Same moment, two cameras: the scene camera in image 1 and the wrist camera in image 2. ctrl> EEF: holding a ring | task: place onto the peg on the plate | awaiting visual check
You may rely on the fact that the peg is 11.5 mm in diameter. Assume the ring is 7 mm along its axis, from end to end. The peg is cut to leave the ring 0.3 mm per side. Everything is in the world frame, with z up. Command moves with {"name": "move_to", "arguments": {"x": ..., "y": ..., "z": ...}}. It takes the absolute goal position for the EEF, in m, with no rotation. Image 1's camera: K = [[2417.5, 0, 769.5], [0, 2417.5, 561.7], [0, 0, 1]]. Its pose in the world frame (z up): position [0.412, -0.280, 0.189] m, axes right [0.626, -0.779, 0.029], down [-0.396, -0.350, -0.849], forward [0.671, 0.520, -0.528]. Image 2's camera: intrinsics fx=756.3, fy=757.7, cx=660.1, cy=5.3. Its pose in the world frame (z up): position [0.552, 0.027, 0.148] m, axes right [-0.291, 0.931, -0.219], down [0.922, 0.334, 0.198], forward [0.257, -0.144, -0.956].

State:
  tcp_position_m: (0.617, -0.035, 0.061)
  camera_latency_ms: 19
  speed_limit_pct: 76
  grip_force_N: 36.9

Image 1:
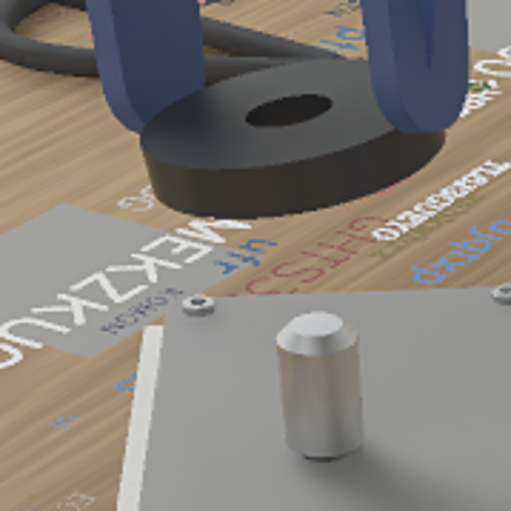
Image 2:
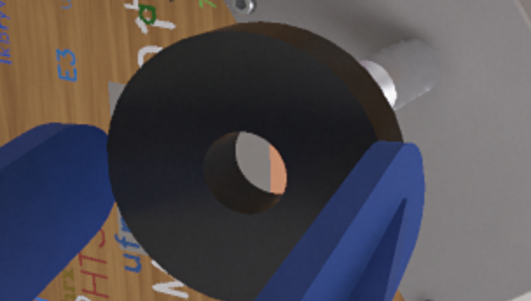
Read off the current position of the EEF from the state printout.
(0.617, -0.035, 0.061)

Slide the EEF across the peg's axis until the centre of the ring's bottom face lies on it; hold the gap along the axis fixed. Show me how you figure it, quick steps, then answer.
Now at (0.617, -0.035, 0.061)
Move by (-0.001, -0.002, 0.000)
x: 0.617 - 0.001 = 0.616
y: -0.035 - 0.002 = -0.037
z: 0.061 + 0.000 = 0.061
So: {"name": "move_to", "arguments": {"x": 0.616, "y": -0.037, "z": 0.061}}

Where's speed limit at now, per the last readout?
76%

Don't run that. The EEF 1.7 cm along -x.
{"name": "move_to", "arguments": {"x": 0.600, "y": -0.035, "z": 0.061}}
